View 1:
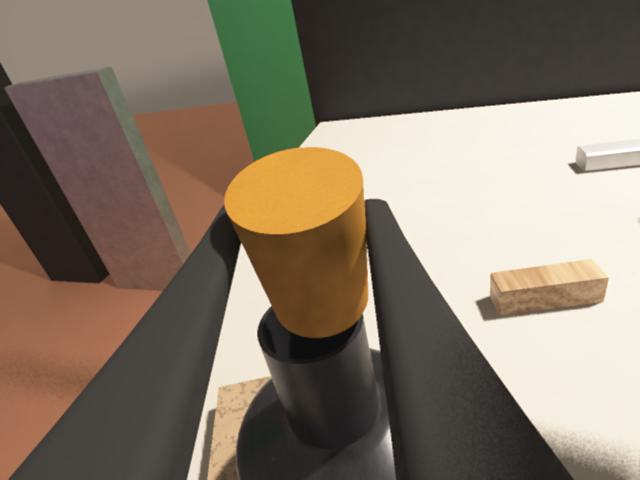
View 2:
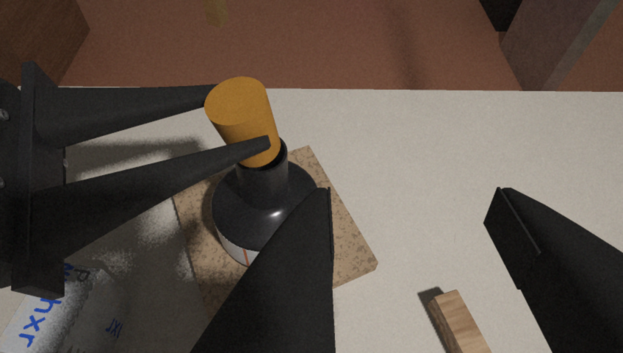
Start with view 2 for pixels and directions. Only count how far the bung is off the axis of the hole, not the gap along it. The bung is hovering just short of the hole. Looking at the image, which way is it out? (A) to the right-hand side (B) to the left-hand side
B
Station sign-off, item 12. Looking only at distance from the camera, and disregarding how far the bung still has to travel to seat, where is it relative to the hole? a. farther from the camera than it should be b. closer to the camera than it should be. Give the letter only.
b
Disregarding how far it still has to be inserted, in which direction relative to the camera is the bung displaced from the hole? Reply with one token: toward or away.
toward
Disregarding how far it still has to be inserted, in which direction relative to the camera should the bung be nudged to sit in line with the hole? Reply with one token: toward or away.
away
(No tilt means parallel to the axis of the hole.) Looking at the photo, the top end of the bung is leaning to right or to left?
left
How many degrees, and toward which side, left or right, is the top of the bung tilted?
11 degrees, left
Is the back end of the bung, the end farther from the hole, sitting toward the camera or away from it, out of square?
Toward the camera
